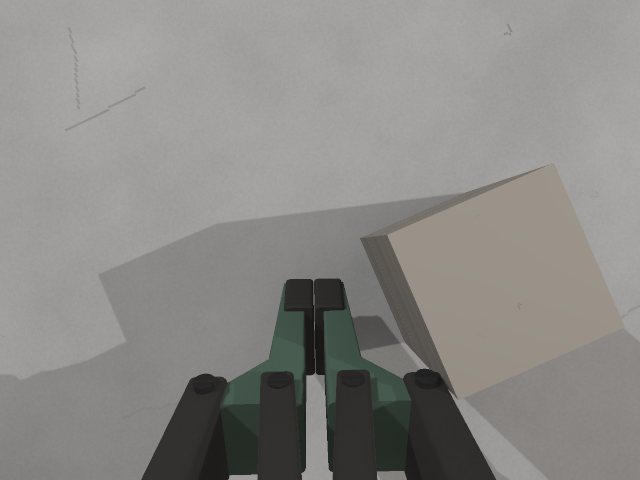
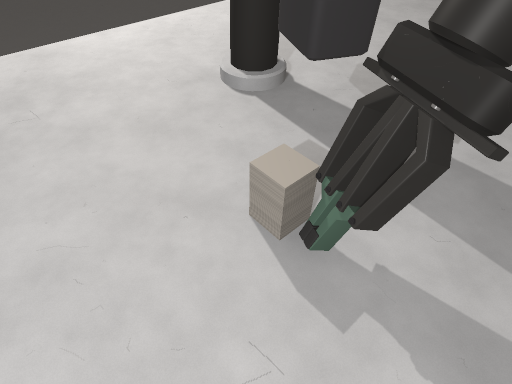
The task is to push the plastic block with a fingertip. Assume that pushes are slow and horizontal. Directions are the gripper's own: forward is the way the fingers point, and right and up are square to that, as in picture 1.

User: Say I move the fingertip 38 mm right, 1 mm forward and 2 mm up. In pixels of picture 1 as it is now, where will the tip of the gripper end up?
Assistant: [443, 303]

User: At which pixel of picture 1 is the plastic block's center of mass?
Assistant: [462, 272]

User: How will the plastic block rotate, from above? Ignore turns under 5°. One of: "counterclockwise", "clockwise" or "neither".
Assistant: counterclockwise

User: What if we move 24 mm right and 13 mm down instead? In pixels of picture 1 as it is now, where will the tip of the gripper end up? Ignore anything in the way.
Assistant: [393, 345]
